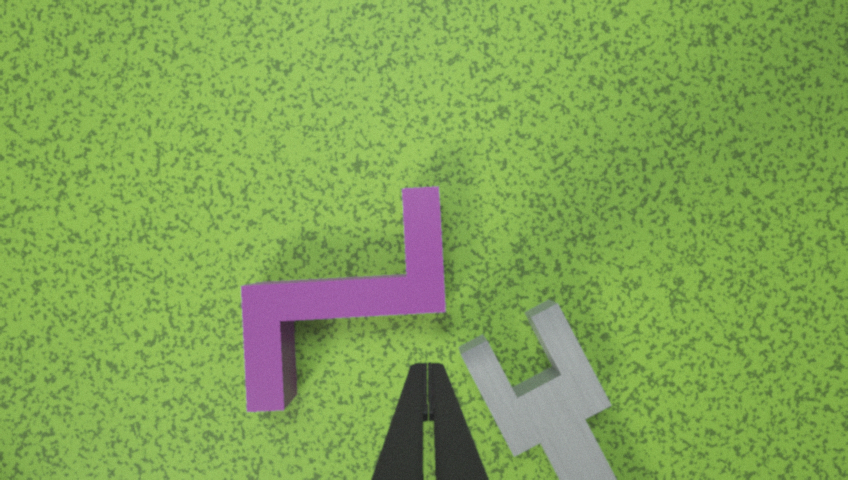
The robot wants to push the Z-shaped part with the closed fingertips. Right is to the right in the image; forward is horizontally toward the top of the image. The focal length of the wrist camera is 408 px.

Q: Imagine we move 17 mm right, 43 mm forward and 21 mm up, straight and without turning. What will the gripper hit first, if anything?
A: Nothing
